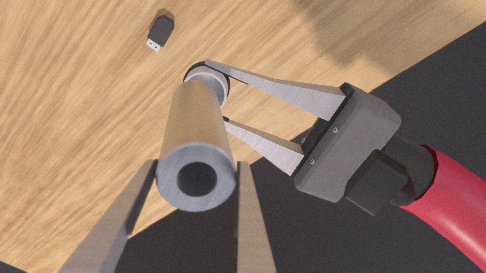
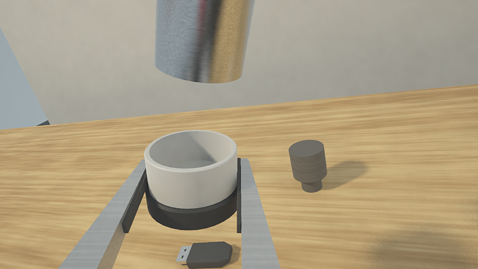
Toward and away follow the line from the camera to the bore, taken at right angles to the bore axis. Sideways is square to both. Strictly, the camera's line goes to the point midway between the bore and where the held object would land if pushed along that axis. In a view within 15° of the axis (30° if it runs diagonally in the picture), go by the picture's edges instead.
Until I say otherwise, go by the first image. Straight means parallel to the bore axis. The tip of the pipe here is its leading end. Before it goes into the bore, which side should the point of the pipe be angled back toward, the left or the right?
It should be angled back toward the right.

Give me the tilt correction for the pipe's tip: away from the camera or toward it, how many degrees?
Toward the camera, 9°

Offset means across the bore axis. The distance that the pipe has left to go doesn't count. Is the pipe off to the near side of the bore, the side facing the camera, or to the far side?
near

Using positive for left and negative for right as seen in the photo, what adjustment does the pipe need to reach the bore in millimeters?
-3.8 mm

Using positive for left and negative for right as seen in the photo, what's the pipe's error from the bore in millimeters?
+3.8 mm
